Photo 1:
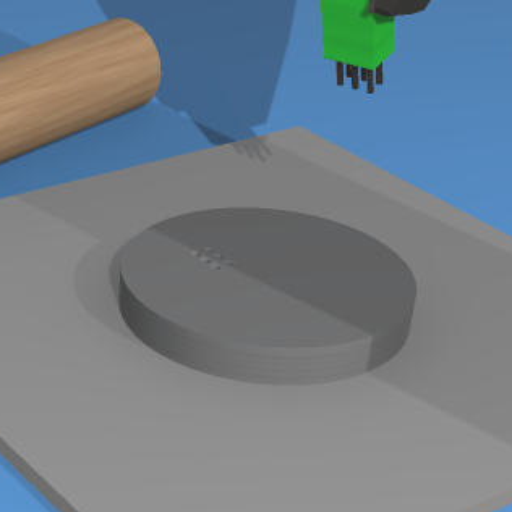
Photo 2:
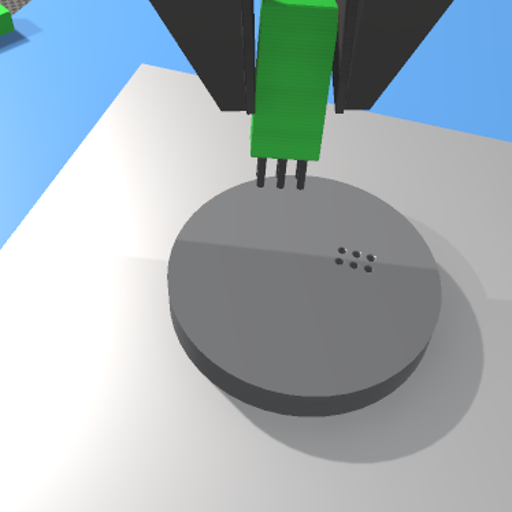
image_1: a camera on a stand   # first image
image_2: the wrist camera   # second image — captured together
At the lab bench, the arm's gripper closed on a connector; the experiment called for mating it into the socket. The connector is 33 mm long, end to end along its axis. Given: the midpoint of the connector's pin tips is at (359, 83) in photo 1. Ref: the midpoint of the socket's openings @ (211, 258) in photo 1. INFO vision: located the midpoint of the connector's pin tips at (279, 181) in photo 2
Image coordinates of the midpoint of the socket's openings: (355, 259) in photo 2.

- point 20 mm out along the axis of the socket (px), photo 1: (219, 174)
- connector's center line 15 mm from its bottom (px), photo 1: (357, 17)
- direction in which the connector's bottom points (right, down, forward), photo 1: [0.15, 0.73, 0.67]
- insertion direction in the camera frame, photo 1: [-0.04, 0.84, 0.54]
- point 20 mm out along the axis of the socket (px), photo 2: (368, 201)
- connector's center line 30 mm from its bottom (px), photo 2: (298, 14)
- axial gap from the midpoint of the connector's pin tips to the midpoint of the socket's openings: 41.5 mm
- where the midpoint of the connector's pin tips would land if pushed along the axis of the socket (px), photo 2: (268, 316)
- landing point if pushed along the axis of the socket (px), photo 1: (333, 264)
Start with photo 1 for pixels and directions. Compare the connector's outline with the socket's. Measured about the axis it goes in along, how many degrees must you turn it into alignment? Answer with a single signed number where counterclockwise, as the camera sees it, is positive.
-17 degrees
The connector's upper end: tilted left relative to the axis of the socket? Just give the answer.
yes
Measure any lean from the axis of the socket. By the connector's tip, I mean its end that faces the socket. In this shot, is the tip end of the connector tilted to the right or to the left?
It's tilted to the right.
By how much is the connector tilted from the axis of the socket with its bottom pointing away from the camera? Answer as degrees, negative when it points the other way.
+11
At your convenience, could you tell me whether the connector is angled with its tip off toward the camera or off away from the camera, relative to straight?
Away
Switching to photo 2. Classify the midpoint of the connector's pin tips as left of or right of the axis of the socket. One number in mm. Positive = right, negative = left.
-17.6
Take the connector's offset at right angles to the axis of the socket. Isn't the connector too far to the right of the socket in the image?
No
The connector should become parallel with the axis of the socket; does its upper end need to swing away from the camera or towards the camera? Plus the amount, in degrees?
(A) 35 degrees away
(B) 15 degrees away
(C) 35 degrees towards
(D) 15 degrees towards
D
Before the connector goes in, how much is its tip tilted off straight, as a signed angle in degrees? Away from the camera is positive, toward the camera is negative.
-15°
